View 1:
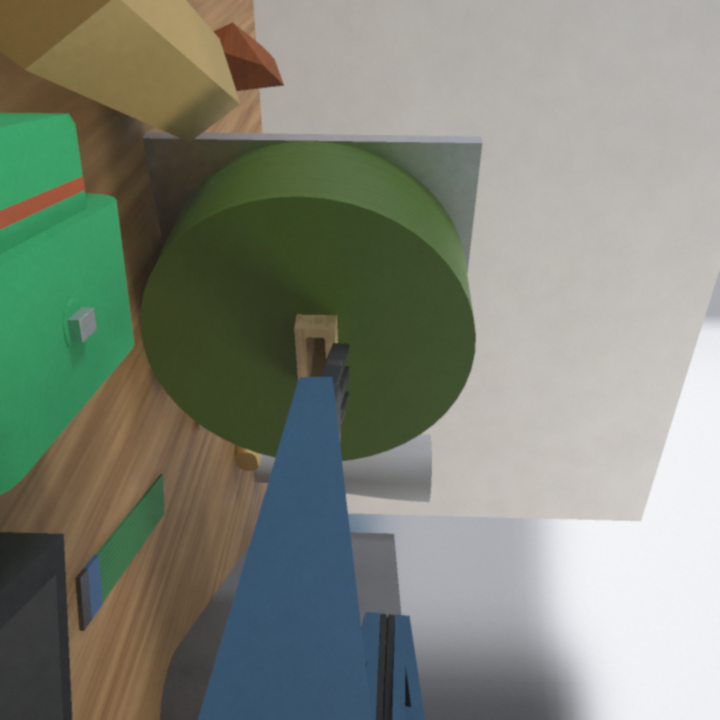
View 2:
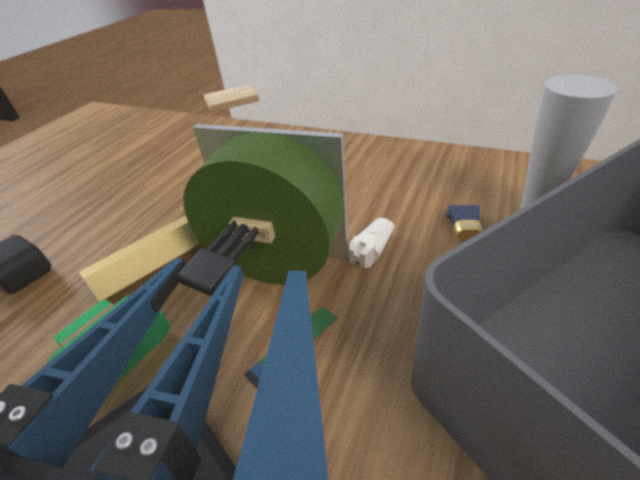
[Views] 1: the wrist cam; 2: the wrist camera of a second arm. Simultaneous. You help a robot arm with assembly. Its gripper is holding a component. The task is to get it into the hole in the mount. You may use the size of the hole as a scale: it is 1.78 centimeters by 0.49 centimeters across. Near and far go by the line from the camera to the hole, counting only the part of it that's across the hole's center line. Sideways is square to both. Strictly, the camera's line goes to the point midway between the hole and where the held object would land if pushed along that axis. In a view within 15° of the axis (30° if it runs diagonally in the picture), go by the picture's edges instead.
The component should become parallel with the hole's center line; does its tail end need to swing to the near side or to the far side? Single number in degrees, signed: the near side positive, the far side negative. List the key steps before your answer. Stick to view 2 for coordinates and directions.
If it were straight, the component would be seen about 49° from end-on
It's seen about 60° from end-on
Its tail end leans 60 - 49 = 11° to the far side, so its tip points to the near side
Final answer: 11
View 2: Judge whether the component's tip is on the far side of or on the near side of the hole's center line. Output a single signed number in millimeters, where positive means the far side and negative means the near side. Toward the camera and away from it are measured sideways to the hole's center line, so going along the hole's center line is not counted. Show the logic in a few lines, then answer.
View 2: tip at (246, 226), hole at (249, 233)
View 1: tip at (341, 370), hole at (316, 365)
Let g be the gap along the axis, d the offset away from view 2's camera, and s the offset to the right in view 2
s ≈ -3.6 mm
In view 2 it looks -2.0 mm out along the axis: 0.76 g + 0.65 d + 0.01 s = -2.0
In view 1 it looks 0.6 mm out along the axis: 0.65 g - 0.37 d + 0.67 s = 0.6
Solving: g = 1.7 mm, d = -5.1 mm
Final answer: -5.1
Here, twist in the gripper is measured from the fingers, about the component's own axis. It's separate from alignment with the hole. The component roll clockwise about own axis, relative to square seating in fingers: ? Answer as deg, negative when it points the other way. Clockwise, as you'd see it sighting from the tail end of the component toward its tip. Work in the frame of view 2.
-1
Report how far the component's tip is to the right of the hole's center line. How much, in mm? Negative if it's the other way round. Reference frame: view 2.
-3.6
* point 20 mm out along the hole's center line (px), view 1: (309, 420)
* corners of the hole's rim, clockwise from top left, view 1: (305, 337), (325, 337), (327, 391), (308, 390)
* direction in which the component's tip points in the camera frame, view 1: [0.13, -0.47, 0.87]
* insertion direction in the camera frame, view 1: [0.03, -0.64, 0.77]
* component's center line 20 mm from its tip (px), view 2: (223, 253)
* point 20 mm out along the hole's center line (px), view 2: (232, 258)
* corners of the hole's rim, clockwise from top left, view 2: (234, 227), (264, 232), (265, 239), (236, 234)
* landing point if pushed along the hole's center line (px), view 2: (247, 224)
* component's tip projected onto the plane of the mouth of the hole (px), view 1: (341, 365)
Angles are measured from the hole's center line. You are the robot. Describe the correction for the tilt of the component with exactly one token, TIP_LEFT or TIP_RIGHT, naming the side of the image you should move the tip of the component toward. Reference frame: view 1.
TIP_LEFT
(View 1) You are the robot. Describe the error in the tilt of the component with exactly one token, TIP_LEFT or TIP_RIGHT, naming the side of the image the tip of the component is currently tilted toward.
TIP_RIGHT
